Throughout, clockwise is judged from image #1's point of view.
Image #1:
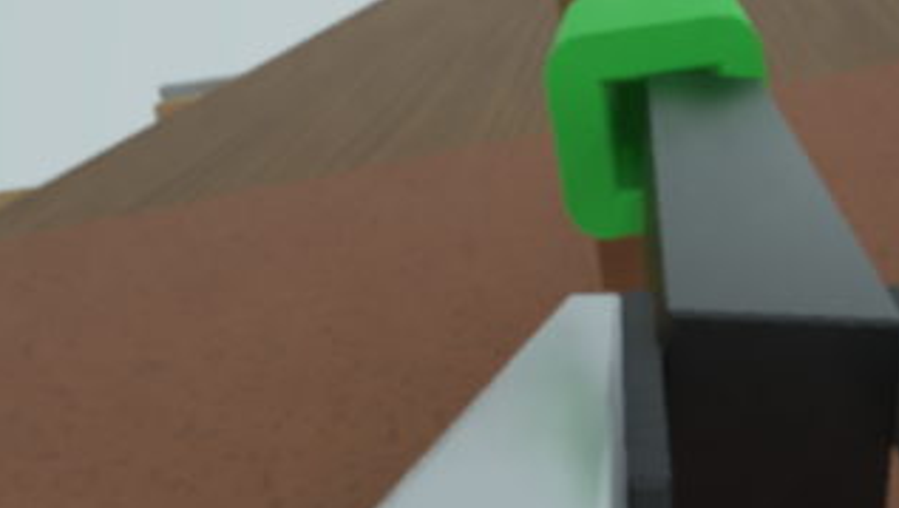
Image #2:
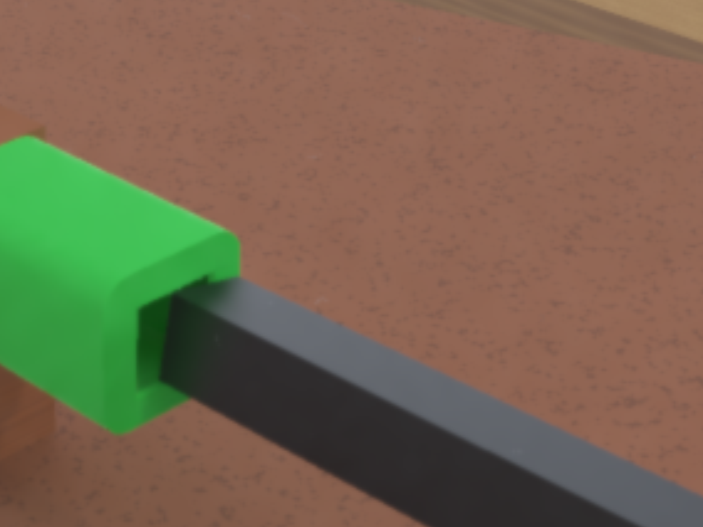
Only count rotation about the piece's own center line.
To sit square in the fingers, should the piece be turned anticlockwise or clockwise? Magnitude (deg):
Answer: anticlockwise, 4°
